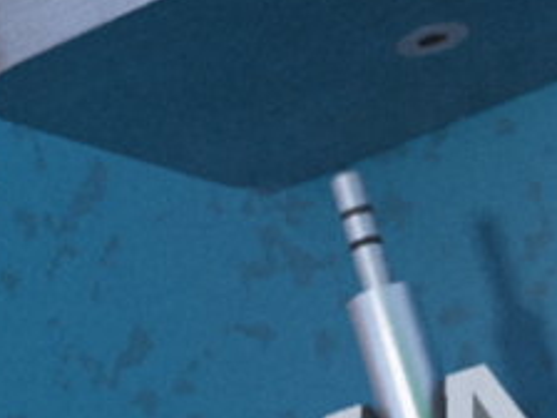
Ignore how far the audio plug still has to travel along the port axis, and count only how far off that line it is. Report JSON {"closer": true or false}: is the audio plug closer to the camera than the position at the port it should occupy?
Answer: {"closer": true}
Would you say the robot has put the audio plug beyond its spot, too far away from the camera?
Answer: No
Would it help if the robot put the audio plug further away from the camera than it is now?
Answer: Yes
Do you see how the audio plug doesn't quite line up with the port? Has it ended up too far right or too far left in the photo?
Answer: It's ended up too far left.
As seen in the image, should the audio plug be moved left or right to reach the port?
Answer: Right
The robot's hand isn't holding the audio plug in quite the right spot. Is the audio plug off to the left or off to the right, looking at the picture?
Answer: It's off to the left.
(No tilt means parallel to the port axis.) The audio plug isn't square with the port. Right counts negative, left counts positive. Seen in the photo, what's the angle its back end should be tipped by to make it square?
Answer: 2°
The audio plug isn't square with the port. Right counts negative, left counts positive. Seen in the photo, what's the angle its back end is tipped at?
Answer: -2°
